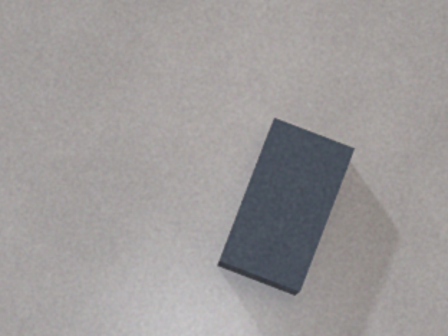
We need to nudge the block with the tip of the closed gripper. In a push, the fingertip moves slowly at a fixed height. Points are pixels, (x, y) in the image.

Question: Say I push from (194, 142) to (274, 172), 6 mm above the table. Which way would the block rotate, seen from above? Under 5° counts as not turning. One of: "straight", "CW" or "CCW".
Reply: CW
